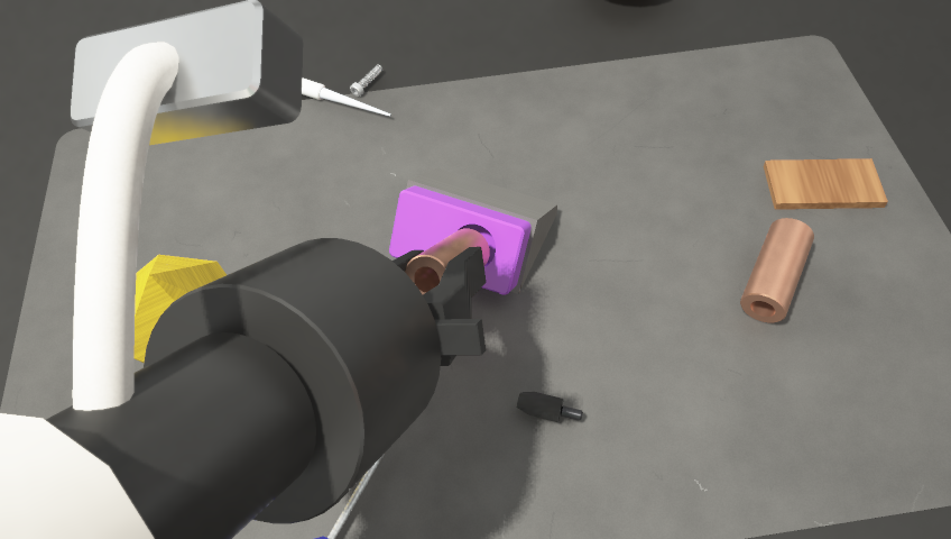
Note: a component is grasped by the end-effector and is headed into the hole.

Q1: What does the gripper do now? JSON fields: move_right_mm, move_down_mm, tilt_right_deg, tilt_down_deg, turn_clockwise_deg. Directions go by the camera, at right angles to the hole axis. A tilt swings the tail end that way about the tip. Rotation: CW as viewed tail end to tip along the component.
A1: {"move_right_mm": 0.0, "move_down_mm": 0.0, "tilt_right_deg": 0, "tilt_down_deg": 0, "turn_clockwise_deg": 0}
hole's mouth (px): [473, 246]
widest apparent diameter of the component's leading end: 45 px
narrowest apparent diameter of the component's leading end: 41 px
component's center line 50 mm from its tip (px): [432, 275]
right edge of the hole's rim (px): [495, 248]
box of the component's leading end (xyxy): [447, 228, 489, 272]
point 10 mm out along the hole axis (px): [467, 251]
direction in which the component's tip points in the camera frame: [0.34, -0.27, 0.90]
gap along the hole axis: 8.6 mm
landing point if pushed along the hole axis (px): [473, 246]
